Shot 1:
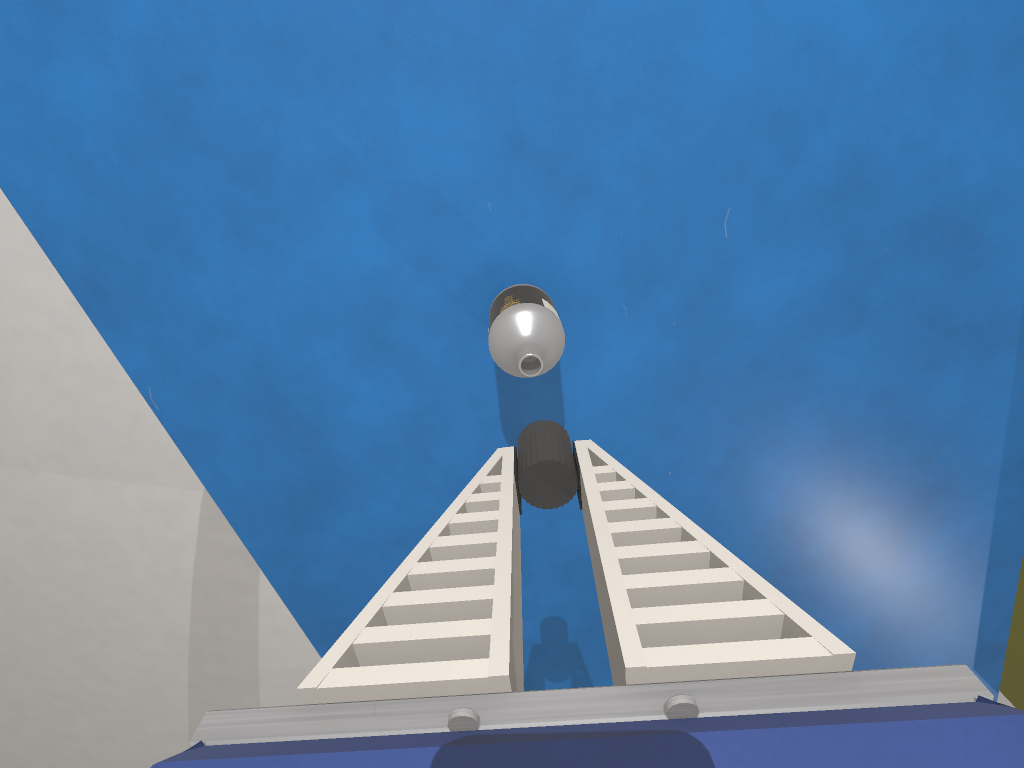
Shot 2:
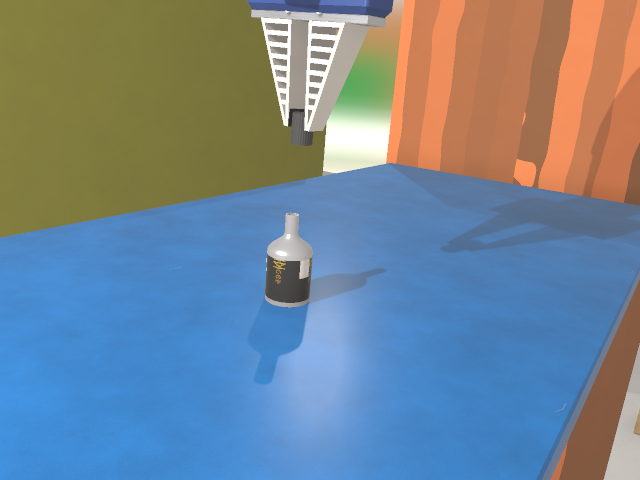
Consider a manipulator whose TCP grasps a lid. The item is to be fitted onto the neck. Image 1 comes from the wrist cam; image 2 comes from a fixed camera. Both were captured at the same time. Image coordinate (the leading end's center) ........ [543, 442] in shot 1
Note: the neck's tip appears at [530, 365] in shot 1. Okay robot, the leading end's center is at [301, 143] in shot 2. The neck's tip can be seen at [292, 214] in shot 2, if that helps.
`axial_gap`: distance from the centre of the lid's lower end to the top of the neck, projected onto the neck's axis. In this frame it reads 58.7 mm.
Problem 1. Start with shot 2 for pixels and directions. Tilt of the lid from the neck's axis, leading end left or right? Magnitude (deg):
left, 1 deg
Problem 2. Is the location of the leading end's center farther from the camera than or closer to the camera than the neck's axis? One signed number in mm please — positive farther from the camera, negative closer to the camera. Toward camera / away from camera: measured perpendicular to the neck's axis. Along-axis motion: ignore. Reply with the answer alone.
+3.4
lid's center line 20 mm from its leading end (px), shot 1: [547, 476]
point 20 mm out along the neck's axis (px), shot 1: [534, 383]
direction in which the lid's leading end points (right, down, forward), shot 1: [0.01, -0.42, 0.91]
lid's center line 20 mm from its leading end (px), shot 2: [303, 118]
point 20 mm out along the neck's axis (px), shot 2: [294, 190]
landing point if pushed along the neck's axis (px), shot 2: [296, 213]
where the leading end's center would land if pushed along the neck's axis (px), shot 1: [532, 375]
